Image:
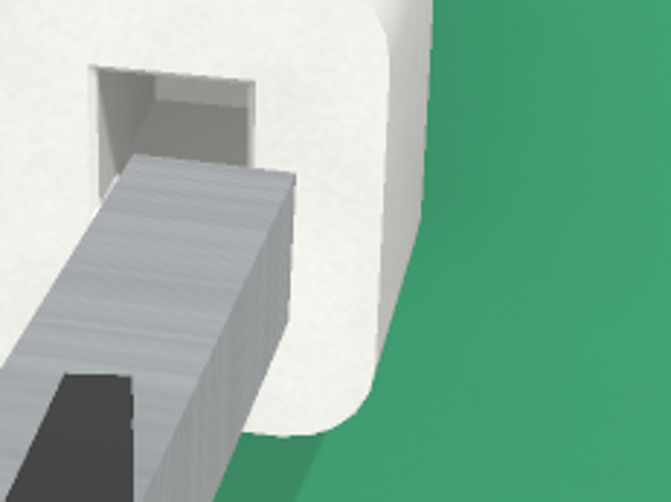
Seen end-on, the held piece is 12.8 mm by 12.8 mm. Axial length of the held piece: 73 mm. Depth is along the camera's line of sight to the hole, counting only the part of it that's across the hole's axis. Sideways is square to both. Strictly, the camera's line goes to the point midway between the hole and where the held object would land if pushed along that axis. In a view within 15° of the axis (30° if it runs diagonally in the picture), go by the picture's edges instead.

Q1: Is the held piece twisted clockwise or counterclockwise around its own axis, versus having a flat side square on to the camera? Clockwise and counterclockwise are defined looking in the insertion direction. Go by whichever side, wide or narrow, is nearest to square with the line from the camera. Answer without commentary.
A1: Counterclockwise
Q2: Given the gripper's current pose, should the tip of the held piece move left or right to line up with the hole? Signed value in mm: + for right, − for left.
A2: -6.0
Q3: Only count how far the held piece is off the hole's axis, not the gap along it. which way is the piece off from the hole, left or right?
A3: right
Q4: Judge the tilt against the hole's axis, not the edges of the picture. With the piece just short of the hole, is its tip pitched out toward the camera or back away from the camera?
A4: Back away from the camera
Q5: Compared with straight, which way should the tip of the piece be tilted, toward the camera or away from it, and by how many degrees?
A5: Toward the camera, 3°
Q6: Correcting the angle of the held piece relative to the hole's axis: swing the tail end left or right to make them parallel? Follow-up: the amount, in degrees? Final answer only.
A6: Right, 2°
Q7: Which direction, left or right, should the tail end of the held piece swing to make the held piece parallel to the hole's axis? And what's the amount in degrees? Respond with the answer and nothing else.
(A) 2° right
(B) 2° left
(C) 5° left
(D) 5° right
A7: A
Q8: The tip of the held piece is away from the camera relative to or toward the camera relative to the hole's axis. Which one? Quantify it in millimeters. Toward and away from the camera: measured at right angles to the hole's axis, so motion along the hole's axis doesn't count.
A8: Toward, 4.0 mm
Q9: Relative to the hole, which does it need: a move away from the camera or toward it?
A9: away
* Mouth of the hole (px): [170, 150]
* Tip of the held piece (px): [211, 238]
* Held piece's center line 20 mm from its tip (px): [151, 356]
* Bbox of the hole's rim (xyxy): [94, 72, 247, 225]
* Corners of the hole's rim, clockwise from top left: [94, 72], [247, 87], [245, 225], [97, 209]
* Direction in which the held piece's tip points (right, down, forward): [0.24, -0.48, 0.85]
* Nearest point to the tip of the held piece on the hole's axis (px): [123, 244]
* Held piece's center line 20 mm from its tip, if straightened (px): [152, 372]
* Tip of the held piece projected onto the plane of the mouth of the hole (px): [253, 143]
